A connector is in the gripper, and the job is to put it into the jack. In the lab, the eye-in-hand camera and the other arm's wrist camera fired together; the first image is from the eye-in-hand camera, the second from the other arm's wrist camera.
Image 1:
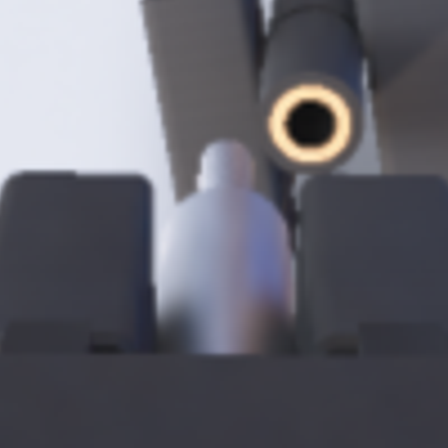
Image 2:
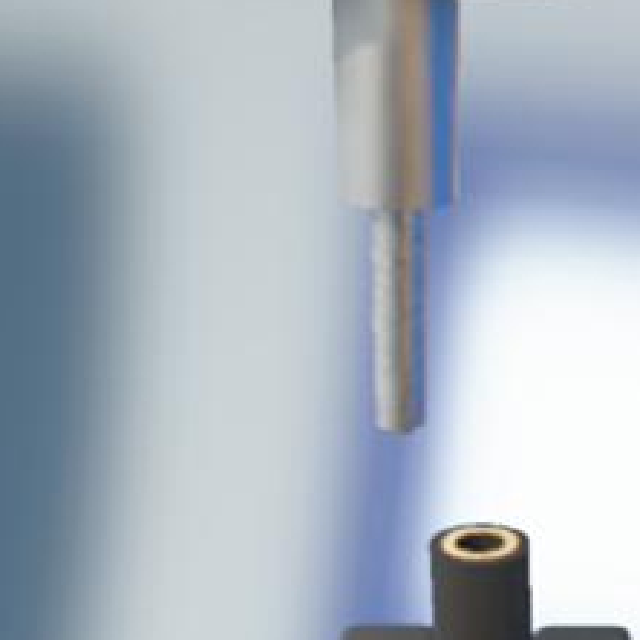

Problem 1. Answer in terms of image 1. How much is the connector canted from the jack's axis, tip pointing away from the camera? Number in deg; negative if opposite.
0

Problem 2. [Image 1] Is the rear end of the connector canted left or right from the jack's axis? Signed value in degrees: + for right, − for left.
3
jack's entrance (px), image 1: [310, 124]
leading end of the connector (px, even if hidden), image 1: [226, 162]
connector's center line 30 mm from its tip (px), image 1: [225, 313]
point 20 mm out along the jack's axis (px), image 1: [306, 210]
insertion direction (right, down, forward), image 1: [0.05, -0.42, 0.91]
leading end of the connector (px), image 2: [400, 429]
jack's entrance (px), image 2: [480, 542]
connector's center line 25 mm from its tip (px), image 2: [396, 94]
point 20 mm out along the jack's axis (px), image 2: [472, 303]
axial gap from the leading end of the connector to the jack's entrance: 9.7 mm
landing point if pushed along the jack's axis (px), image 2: [407, 539]
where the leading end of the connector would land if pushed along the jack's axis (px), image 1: [232, 122]

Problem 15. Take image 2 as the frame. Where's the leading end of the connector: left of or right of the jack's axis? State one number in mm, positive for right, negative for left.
-6.2

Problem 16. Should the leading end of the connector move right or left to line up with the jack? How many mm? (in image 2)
right, 6.2 mm
